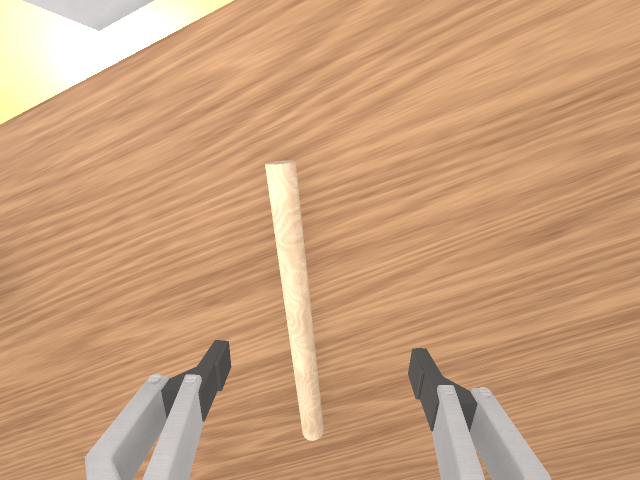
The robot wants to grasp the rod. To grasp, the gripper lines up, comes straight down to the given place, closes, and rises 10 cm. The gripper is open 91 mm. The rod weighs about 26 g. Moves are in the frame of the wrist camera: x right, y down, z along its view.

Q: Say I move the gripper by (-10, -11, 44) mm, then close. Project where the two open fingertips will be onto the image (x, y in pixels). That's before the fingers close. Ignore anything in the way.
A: (235, 311) and (374, 317)

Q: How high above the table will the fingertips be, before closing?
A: 7 mm

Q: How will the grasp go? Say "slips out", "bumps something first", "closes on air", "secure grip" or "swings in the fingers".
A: secure grip

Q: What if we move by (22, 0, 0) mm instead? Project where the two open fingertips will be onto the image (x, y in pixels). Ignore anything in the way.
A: (274, 353) and (454, 361)

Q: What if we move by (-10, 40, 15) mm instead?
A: (219, 415) and (383, 422)

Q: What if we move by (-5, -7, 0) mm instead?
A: (219, 340) and (398, 347)

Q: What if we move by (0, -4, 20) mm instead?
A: (240, 333) and (399, 339)
